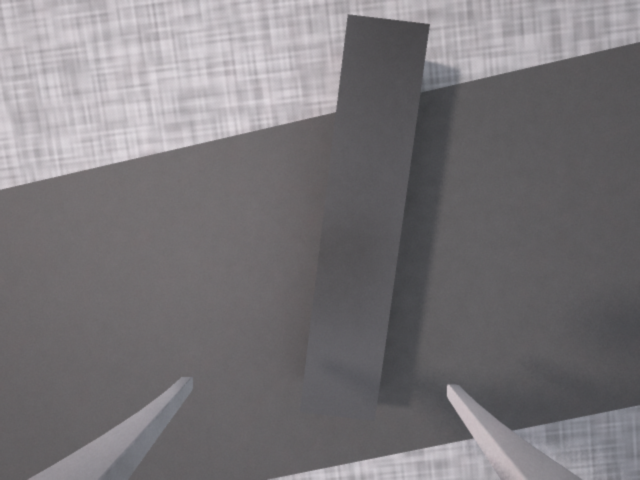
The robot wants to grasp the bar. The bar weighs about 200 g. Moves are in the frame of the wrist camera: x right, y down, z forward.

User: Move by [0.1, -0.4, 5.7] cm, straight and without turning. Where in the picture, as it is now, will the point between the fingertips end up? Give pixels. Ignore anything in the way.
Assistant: [321, 327]

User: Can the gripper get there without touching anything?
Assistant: Yes.
